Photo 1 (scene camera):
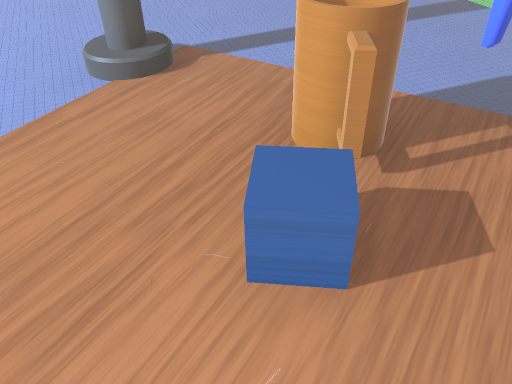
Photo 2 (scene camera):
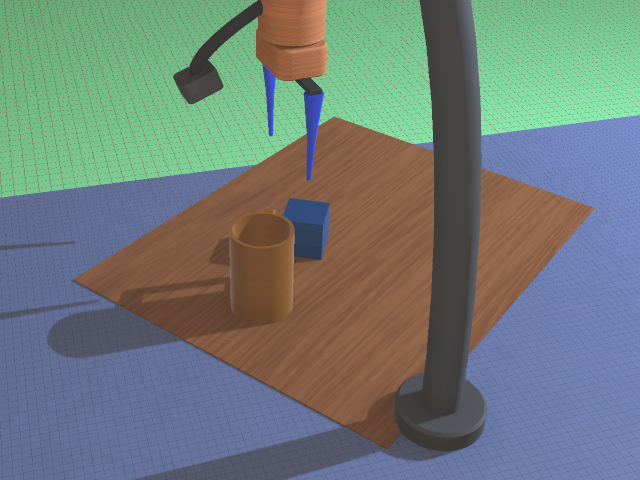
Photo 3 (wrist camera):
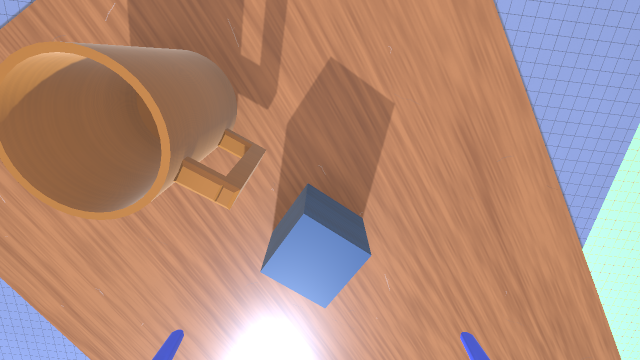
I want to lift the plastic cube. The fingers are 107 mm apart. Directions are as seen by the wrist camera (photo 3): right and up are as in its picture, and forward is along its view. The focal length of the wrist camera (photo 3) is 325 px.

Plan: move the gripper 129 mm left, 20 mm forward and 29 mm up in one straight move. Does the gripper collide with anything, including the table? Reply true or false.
false

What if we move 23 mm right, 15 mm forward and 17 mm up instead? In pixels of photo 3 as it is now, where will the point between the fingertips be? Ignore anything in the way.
[373, 279]

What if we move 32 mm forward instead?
[321, 302]

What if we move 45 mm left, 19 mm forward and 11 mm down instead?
[219, 339]
